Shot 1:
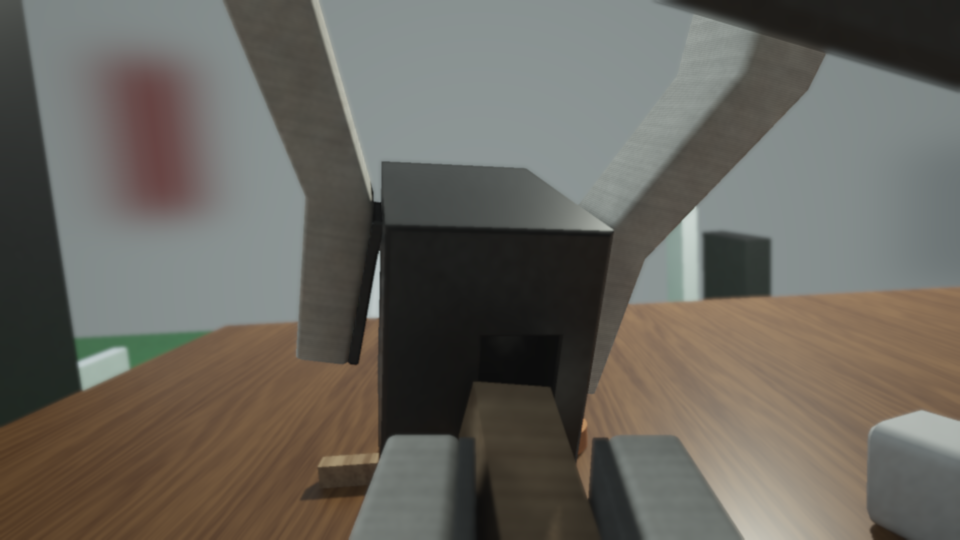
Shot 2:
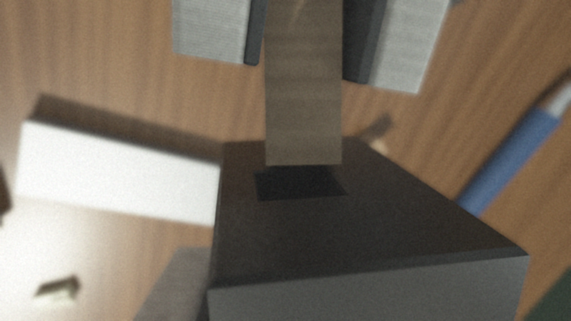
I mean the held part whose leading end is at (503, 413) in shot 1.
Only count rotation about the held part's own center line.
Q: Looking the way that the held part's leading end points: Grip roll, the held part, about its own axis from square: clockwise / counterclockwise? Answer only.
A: Clockwise

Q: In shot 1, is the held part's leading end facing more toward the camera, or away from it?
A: Away

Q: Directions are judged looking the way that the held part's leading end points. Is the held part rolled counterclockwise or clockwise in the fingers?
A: Clockwise
